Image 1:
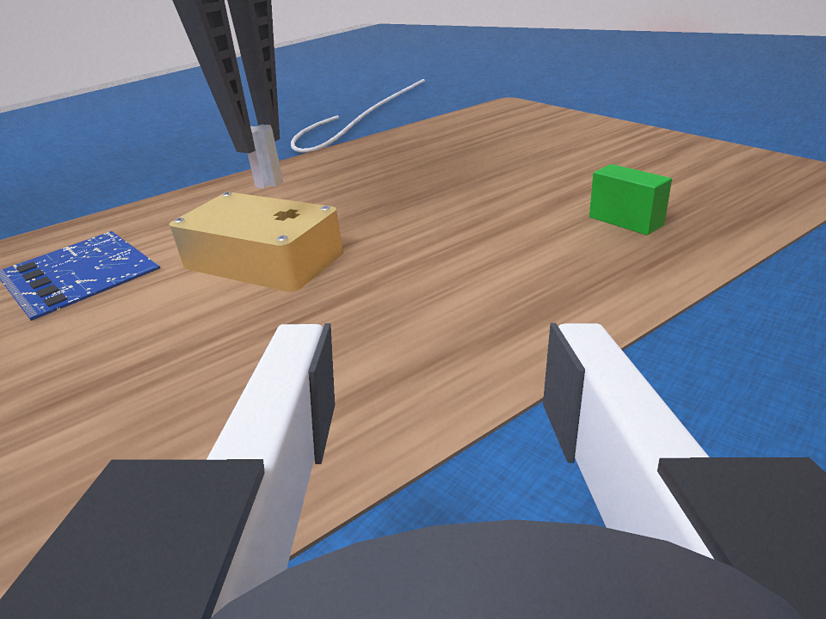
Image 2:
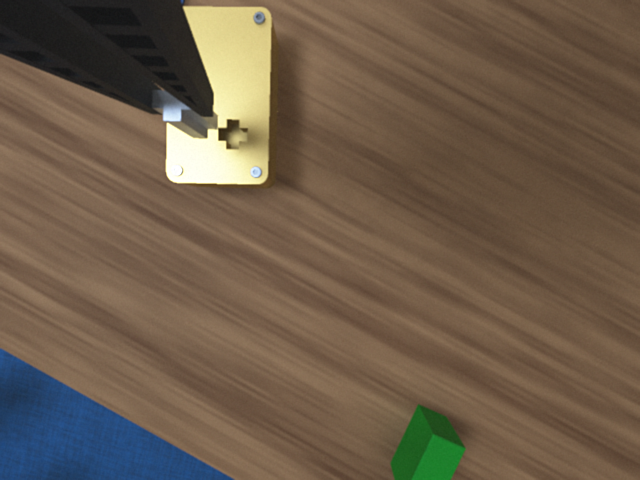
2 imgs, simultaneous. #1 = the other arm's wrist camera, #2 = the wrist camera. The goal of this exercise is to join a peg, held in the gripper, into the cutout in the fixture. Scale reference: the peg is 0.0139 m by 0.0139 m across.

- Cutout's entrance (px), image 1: x=286, y=214
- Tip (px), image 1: x=269, y=182
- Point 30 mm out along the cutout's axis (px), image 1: x=275, y=160
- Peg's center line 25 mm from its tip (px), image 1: x=257, y=133
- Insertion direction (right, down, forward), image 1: [0.08, 0.83, 0.54]
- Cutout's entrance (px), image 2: x=232, y=134
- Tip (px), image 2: x=201, y=121
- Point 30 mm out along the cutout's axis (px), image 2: x=212, y=116
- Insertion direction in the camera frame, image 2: [0.04, -0.04, 1.00]
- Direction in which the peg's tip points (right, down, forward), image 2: [0.04, -0.04, 1.00]
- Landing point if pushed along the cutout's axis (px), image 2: x=216, y=133
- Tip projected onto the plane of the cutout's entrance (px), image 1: x=277, y=220
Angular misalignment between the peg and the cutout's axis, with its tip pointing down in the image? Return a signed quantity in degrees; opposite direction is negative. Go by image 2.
0.0
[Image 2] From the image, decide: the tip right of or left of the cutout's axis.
Left
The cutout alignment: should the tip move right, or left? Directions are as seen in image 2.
Right
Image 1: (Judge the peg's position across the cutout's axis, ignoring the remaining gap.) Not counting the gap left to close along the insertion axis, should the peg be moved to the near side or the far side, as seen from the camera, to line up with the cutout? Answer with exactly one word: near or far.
far
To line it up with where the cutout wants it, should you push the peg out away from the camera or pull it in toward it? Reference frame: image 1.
Push out
